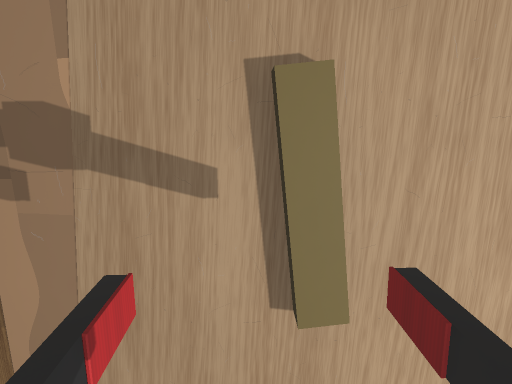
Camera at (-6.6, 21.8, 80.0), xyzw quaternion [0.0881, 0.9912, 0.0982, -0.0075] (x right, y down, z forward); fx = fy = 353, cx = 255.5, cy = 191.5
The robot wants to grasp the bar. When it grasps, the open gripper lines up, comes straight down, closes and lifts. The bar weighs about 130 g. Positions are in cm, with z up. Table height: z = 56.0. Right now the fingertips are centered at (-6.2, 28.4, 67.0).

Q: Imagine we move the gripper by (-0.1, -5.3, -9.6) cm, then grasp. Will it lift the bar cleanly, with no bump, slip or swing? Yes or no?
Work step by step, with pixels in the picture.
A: Open fingertips: (162, 144) and (321, 142)
Their height above the table: 1.5 cm
Way in: a finger hits the bar at (326, 128).
Answer: No

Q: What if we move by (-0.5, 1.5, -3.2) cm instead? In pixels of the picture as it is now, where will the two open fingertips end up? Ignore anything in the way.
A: (172, 287) and (375, 282)

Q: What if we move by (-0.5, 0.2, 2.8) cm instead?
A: (123, 338) and (436, 328)

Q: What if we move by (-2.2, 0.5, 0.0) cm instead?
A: (192, 296) and (442, 289)

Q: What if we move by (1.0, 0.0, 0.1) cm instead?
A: (108, 299) and (363, 292)

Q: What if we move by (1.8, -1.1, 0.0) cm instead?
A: (82, 276) and (340, 269)

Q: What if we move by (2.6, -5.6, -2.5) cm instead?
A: (63, 158) and (295, 154)
